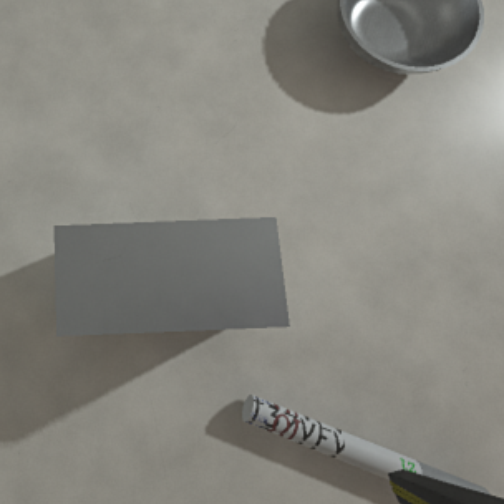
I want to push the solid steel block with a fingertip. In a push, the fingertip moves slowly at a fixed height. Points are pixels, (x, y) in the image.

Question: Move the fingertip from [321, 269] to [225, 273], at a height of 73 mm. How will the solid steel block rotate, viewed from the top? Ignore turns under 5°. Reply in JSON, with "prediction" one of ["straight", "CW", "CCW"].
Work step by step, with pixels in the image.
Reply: In the image, it goes mostly left.
The center of mass is at [157, 281]. Projected to the push's height, it's at [166, 276].
The push's line passes through the center of mass.
Pushing left, through the center of mass, slides it with almost no turn.
Answer: {"prediction": "straight"}
